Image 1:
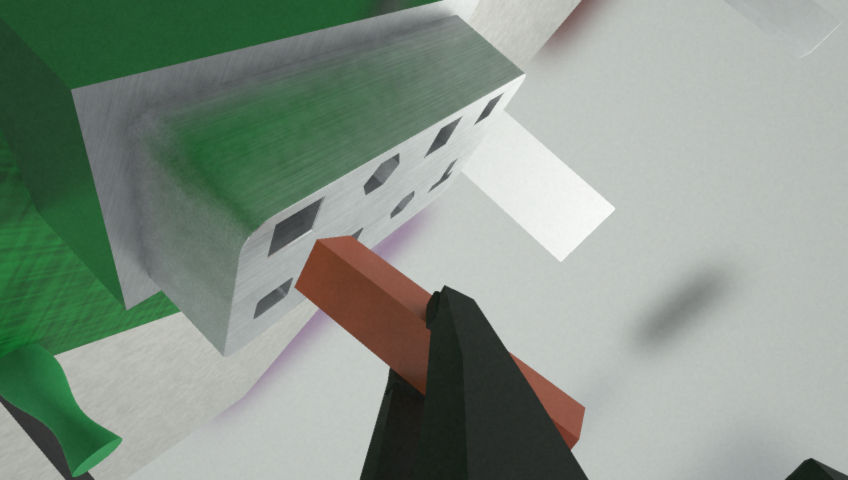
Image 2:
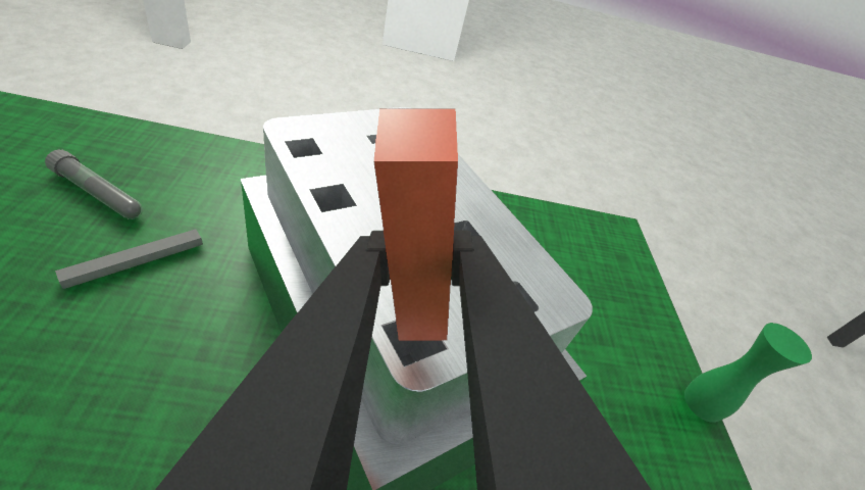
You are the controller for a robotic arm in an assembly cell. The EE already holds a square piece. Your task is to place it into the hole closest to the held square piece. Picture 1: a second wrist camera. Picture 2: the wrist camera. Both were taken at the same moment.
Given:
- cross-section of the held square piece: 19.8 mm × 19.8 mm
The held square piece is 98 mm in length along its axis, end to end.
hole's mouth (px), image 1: (295, 227)
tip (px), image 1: (323, 260)
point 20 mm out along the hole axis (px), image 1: (333, 265)
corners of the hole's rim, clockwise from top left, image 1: (276, 224), (324, 196), (311, 230), (267, 258)
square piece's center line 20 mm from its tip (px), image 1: (364, 292)
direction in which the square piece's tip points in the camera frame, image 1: [-0.78, -0.54, 0.31]
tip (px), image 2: (423, 318)
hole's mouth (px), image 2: (414, 337)
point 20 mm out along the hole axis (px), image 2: (423, 310)
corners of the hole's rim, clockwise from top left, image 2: (382, 325), (423, 311), (447, 348), (404, 366)
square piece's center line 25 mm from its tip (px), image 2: (422, 287)
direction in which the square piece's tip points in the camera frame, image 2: [0.00, 0.60, 0.80]
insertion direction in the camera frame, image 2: [-0.21, 0.69, 0.69]
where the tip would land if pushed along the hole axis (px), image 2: (416, 339)
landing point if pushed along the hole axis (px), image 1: (292, 229)

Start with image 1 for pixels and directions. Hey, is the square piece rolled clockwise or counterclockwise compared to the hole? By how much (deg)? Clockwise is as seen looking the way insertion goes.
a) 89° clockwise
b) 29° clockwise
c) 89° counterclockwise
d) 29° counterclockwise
b

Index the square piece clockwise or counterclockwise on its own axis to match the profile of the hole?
counterclockwise

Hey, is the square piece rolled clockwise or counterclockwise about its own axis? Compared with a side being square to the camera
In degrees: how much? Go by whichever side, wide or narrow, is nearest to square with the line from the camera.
28° counterclockwise

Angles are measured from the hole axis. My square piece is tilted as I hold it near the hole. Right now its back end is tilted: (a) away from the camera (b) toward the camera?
b

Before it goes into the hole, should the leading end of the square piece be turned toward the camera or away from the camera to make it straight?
toward

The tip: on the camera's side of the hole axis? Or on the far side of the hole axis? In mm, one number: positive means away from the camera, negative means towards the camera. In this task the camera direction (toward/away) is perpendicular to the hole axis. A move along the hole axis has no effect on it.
-1

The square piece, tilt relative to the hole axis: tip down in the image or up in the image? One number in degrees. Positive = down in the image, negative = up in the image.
6

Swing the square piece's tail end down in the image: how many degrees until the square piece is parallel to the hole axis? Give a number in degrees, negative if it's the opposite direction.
6

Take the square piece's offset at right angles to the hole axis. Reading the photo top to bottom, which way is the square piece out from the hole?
Toward the bottom

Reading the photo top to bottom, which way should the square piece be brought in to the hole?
Toward the top
